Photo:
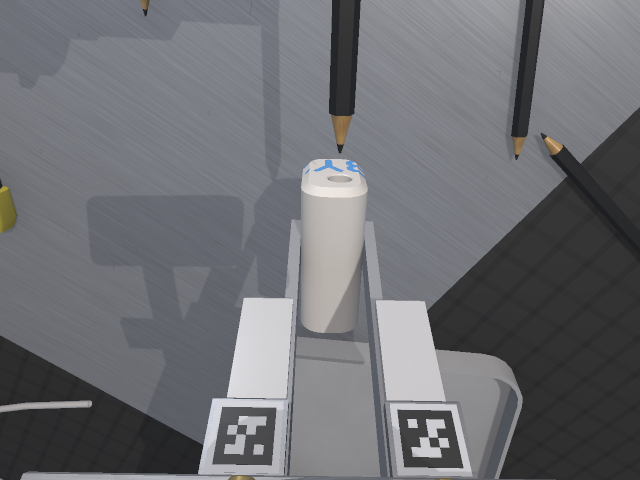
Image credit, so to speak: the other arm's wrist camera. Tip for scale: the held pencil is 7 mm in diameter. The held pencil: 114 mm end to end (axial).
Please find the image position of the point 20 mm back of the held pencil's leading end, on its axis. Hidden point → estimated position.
(343, 78)
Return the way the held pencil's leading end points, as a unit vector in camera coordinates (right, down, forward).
[-0.02, 0.89, 0.45]
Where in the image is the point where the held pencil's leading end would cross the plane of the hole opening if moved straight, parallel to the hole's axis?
(338, 187)
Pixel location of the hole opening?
(340, 178)
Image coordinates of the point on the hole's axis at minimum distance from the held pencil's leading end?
(341, 145)
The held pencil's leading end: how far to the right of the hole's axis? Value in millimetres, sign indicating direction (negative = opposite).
0
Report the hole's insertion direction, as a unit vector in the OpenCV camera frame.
[-0.02, 0.89, 0.45]
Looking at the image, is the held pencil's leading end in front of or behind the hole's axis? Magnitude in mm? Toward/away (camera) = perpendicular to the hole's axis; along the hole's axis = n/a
9 mm in front
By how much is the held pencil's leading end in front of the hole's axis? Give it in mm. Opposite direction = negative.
9
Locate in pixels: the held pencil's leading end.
(339, 153)
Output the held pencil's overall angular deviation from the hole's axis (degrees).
0
